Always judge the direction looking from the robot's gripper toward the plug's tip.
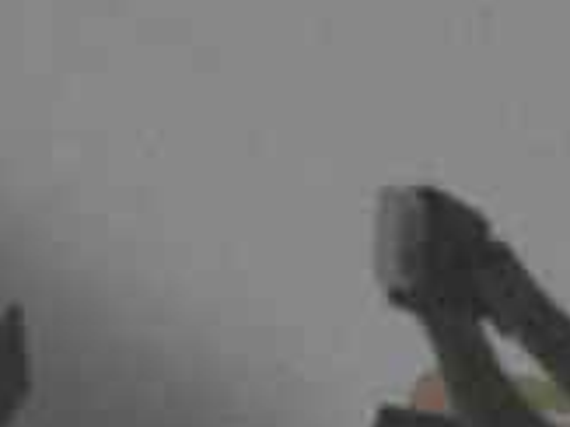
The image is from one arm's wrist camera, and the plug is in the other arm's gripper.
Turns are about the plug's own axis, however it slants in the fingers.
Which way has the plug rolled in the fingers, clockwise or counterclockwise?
Clockwise
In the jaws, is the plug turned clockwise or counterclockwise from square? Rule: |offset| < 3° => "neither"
Clockwise
